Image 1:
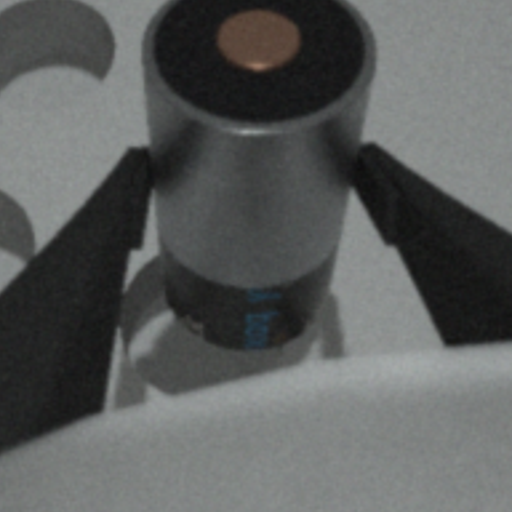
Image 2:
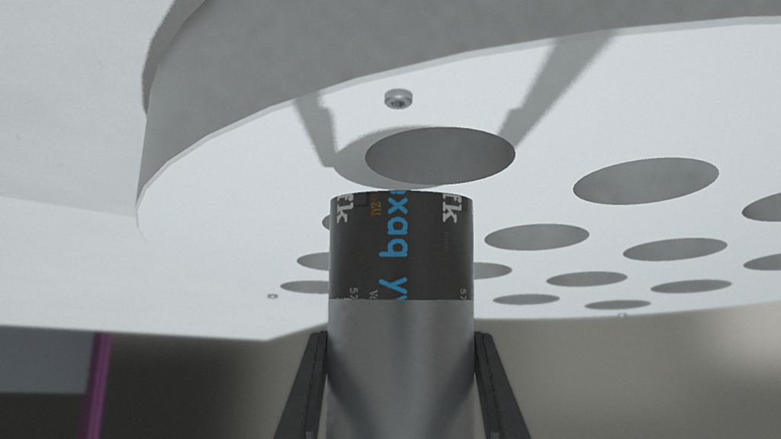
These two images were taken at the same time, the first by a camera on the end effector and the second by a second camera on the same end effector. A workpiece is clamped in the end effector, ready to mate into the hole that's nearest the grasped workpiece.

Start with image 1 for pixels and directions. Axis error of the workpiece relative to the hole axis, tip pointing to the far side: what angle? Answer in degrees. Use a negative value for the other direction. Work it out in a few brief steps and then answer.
Tip at [245, 275]
50 mm back along its center line: [255, 98]
If it were straight, that would be at [256, 147]
The difference has a component of 51.5 px to the far side
At about 5.78 px/mm, that's 51.5 / 5.78 = 8.9 mm
Its tail end leans asin(8.9 / 50) = 10° that way, so its tip points to the near side
Answer: -10

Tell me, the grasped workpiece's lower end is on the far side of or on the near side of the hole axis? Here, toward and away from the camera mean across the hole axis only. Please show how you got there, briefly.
Image 1: tip at [245, 275], hole at [202, 318]
Image 2: tip at [401, 200], hole at [439, 159]
Let g be the gap along the axis, d the offset away from image 1's camera, and s the offset to the right in image 1
s ≈ 8.2 mm
In image 1 it looks 8.0 mm out along the axis: 0.32 g + 0.94 d - 0.07 s = 8.0
In image 2 it looks 9.4 mm out along the axis: 0.92 g + 0.38 d - 0.05 s = 9.4
Solving: g = 8.0 mm, d = 6.4 mm
Answer: far side
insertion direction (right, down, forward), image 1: [0.04, 0.46, 0.89]
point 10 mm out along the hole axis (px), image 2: [440, 201]
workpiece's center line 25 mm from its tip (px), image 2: [400, 309]
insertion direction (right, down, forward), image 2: [0.01, -0.96, 0.29]
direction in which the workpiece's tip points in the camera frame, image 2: [0.01, -0.99, 0.12]
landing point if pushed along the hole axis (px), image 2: [401, 168]
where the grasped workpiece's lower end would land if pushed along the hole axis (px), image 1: [244, 290]

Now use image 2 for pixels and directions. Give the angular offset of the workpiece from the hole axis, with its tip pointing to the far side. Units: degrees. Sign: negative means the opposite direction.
-10

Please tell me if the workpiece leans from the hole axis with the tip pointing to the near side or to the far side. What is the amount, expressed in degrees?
10° to the near side
